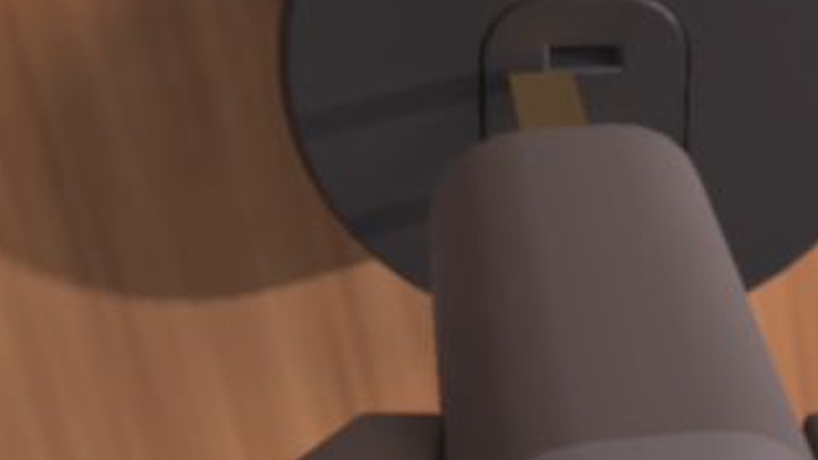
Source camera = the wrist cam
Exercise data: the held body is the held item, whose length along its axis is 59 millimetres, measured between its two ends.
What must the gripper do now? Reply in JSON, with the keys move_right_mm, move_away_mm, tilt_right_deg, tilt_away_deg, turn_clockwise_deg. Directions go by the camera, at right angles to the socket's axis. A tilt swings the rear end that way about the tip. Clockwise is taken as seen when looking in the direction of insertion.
{"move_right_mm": 4.7, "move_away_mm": -0.5, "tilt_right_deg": -4, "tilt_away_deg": -1, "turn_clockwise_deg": 0}
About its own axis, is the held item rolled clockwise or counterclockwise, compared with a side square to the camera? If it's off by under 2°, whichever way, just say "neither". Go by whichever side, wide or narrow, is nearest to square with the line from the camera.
Clockwise
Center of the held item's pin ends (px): [540, 133]
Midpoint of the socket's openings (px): [584, 114]
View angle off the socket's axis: 30°
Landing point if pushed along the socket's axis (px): [539, 125]
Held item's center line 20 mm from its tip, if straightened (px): [551, 251]
